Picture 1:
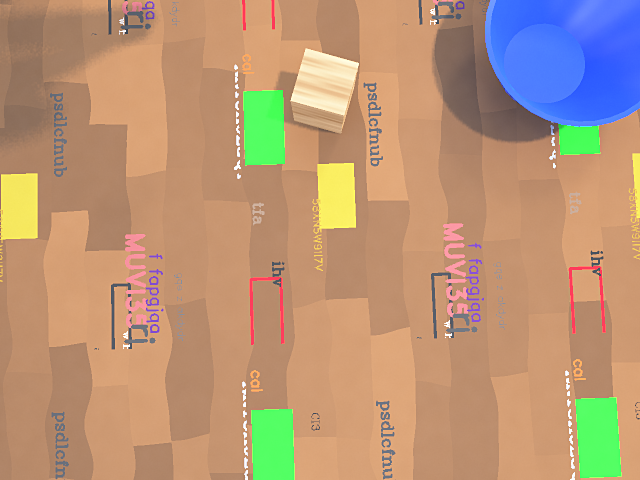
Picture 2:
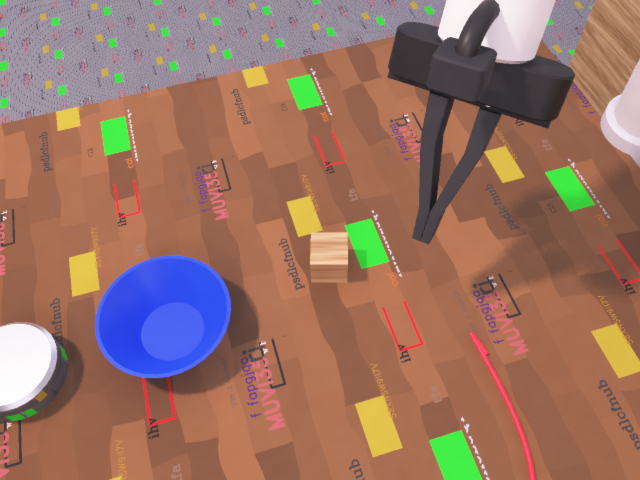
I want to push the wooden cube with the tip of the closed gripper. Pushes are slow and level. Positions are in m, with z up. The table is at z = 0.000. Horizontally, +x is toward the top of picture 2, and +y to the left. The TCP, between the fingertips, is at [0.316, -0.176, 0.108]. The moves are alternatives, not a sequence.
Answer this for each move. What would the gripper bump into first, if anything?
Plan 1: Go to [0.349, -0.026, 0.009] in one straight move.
The wooden cube
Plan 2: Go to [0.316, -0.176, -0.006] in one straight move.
The table
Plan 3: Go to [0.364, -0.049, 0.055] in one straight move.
Nothing
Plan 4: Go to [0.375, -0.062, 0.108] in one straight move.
Nothing
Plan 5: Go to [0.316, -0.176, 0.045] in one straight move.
Nothing
